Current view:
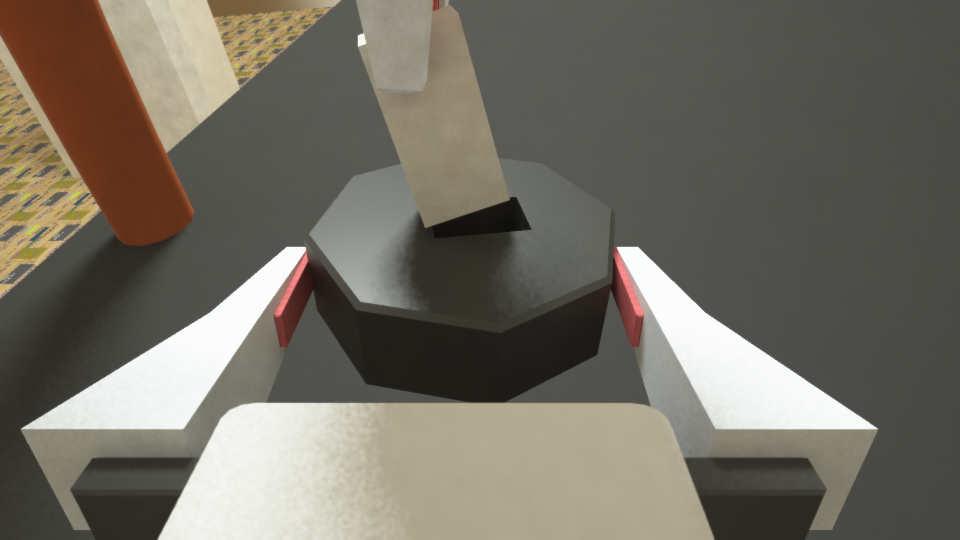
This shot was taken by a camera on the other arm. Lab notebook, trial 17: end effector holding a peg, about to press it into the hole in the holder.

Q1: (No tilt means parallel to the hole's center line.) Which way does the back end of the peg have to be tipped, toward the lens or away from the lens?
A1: Toward the lens
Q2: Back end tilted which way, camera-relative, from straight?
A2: Away from the camera.
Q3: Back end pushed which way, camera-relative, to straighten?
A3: Toward the camera.
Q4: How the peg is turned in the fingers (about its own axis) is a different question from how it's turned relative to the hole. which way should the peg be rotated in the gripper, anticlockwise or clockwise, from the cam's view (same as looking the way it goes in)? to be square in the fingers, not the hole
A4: clockwise
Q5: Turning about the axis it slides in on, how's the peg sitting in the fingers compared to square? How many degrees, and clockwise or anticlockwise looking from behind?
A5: 16.5 degrees anticlockwise
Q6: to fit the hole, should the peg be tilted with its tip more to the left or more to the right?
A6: left
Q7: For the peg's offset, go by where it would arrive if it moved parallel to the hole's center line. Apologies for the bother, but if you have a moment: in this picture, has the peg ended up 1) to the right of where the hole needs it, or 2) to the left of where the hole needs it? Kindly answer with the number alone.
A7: 2
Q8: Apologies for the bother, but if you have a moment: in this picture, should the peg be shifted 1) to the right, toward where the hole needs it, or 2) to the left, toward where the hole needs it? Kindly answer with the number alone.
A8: 1
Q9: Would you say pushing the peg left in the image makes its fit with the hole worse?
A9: Yes
